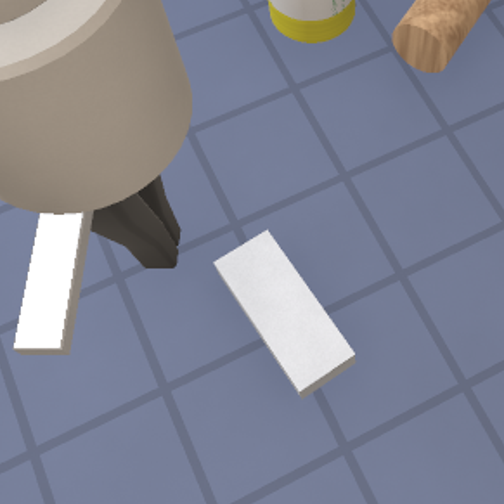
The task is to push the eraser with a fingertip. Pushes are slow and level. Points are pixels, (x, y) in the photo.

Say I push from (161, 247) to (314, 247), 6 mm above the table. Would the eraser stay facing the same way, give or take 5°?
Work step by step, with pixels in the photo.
In the photo, it goes mostly right.
The center of mass is at (284, 312).
The push's line passes above the center of mass.
Pushing right, above the center of mass, turns it clockwise.
Answer: No.
